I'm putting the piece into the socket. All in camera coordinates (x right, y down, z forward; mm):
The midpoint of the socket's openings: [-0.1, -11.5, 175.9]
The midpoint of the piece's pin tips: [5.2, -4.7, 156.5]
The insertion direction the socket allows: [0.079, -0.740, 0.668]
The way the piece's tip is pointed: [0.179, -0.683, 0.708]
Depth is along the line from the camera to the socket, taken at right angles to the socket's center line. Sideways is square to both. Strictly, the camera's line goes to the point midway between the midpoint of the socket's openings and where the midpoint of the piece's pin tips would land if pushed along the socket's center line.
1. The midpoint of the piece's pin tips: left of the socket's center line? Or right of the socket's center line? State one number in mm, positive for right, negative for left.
+6.1
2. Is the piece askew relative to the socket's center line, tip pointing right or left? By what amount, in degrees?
right, 6.0°
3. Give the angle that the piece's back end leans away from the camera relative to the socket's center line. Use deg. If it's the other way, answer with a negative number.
-3.6
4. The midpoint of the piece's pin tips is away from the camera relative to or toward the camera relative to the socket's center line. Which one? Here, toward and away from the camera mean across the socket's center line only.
toward
